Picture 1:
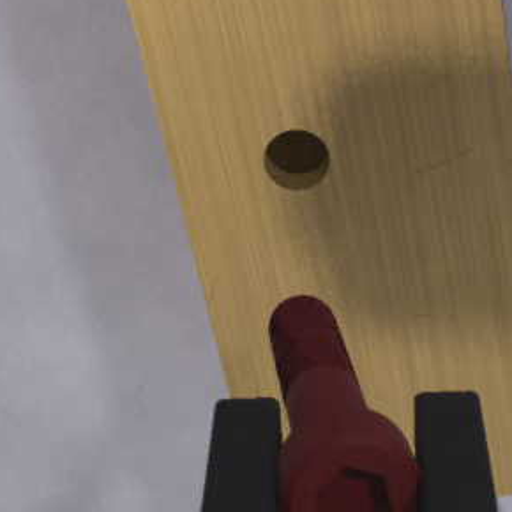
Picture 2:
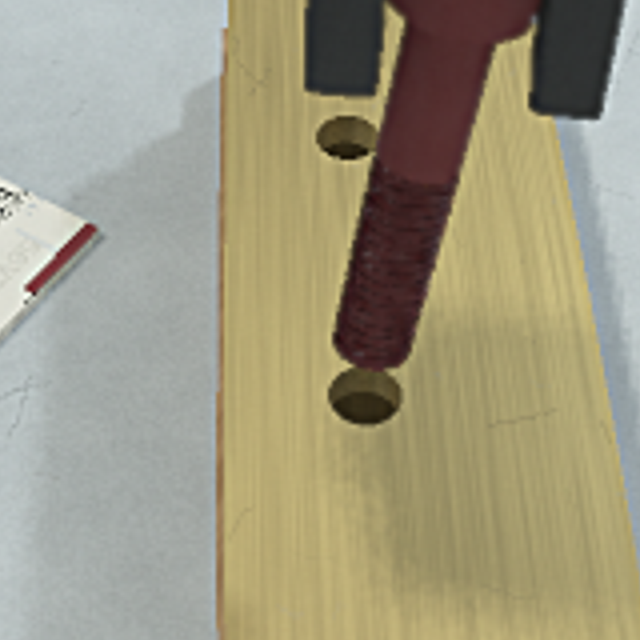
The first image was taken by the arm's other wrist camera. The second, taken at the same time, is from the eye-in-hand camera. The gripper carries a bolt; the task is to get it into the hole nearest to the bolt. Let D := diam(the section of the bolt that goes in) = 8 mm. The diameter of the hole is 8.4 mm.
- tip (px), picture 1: (301, 325)
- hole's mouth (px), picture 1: (296, 160)
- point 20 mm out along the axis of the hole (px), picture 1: (292, 231)
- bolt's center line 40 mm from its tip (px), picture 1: (347, 480)
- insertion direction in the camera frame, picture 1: [0.01, -0.45, 0.89]
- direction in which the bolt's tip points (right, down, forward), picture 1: [-0.11, -0.27, 0.96]
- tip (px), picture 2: (370, 345)
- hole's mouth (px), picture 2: (365, 395)
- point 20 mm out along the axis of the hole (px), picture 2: (372, 281)
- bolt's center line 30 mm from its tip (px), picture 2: (437, 84)
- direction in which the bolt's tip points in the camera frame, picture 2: [-0.18, 0.68, 0.71]
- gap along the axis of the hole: 23.0 mm
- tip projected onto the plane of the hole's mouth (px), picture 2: (361, 474)
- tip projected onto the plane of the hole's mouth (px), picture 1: (305, 235)
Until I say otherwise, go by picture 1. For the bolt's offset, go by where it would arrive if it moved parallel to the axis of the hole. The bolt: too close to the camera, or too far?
Too far
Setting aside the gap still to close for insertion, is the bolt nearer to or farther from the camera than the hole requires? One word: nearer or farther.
farther
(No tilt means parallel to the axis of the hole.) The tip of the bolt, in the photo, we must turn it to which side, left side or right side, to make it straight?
right
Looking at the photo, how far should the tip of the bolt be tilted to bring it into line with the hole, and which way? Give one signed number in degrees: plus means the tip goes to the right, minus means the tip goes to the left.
6°
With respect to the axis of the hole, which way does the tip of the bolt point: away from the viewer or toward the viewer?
away
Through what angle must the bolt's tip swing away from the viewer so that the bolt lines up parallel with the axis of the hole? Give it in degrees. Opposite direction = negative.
-11
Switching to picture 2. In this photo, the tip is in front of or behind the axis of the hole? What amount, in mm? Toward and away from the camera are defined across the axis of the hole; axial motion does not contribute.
in front, 10.7 mm
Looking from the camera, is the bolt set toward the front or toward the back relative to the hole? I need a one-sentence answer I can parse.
It is set toward the front.
